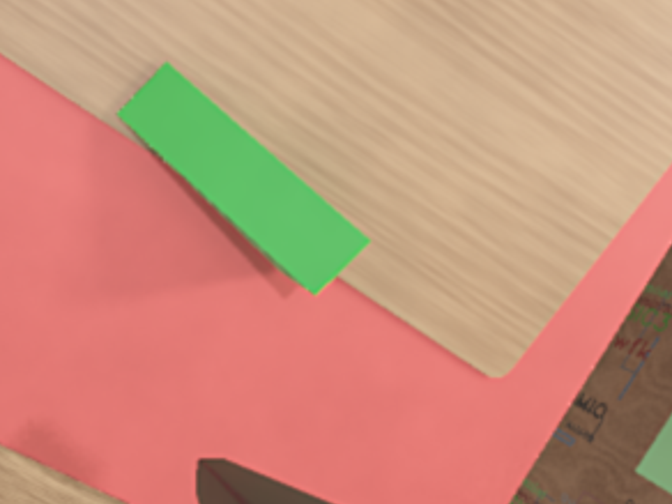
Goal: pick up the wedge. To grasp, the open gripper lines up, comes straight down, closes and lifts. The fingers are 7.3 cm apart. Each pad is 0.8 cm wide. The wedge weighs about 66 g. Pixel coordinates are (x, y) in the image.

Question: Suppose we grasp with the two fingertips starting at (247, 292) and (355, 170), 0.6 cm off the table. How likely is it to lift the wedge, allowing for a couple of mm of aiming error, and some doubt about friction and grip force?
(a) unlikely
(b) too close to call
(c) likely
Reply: c
